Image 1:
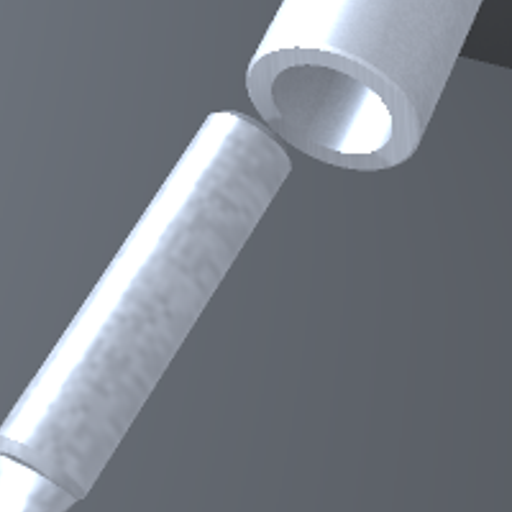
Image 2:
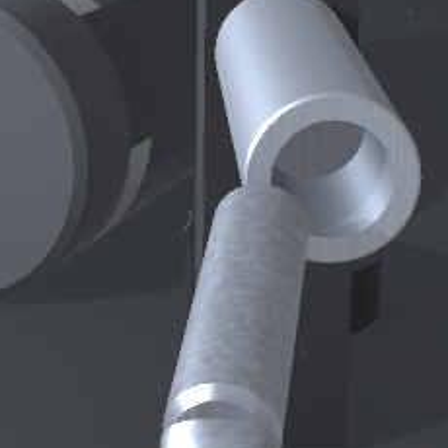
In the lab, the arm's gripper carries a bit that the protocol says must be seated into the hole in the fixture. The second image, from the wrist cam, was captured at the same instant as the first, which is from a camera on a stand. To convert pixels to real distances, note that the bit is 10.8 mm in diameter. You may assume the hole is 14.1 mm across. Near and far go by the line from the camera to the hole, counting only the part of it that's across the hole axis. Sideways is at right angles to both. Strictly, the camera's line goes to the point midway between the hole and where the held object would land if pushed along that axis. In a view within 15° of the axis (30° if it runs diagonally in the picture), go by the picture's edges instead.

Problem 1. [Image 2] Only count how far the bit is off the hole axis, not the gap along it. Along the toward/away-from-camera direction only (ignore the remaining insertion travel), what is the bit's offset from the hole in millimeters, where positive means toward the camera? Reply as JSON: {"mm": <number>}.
{"mm": -1.3}
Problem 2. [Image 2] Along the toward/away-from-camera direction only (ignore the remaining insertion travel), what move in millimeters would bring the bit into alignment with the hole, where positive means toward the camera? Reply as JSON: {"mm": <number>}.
{"mm": 1.3}
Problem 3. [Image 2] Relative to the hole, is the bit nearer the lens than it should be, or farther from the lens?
Farther
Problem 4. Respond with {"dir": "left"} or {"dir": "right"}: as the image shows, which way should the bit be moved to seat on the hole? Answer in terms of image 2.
{"dir": "right"}
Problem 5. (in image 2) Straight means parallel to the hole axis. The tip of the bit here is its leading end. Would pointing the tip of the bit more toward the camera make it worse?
Yes
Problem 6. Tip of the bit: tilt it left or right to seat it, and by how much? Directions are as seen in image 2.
Left by 12°
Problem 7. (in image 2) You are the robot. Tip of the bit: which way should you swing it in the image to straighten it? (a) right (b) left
b
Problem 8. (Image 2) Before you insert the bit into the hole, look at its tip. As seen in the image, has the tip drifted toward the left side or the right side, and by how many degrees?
The right side, 12 degrees
